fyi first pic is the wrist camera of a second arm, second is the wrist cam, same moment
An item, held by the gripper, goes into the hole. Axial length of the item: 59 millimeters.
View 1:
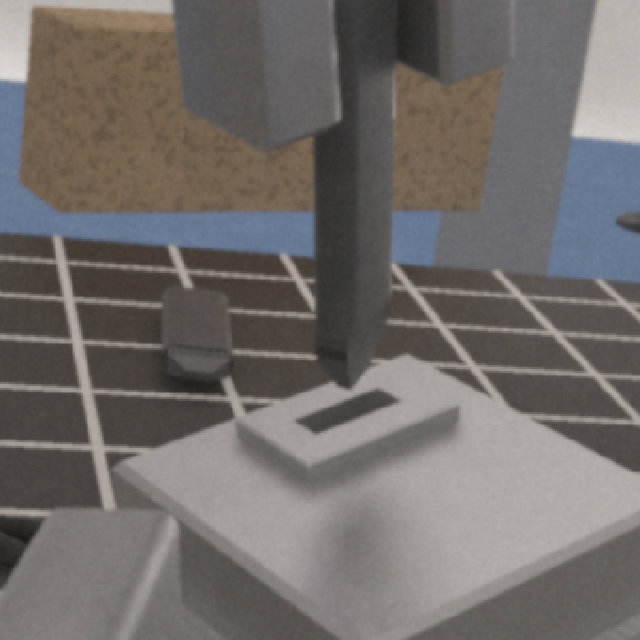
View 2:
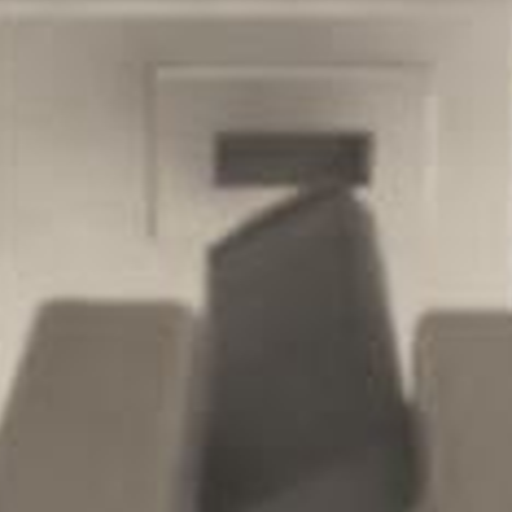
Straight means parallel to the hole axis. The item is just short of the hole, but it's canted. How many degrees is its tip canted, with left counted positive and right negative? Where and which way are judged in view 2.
-1.8°

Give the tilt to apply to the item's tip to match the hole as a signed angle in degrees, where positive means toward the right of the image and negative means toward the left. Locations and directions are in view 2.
-1.8°

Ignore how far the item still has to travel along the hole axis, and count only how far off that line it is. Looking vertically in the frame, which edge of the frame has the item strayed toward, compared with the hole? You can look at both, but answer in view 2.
The bottom edge

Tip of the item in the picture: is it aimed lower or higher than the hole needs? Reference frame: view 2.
higher

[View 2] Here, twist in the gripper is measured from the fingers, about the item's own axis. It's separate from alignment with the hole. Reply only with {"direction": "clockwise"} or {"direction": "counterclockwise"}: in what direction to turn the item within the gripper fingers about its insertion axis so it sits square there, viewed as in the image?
{"direction": "clockwise"}

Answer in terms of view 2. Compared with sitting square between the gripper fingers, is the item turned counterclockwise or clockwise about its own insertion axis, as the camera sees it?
Counterclockwise

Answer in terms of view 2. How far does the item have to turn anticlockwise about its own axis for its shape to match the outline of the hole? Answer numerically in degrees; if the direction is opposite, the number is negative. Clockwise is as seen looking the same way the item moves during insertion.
-28.9
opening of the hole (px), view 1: (347, 410)
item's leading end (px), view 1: (353, 377)
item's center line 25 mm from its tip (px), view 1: (354, 220)
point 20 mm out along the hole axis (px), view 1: (341, 283)
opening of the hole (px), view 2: (293, 159)
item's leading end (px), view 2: (286, 208)
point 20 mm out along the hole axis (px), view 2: (307, 214)
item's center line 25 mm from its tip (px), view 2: (294, 319)
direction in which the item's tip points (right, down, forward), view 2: [0.02, -0.35, 0.94]
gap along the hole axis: 6.8 mm
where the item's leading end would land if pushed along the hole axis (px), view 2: (282, 189)
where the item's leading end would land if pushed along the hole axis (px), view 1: (355, 420)
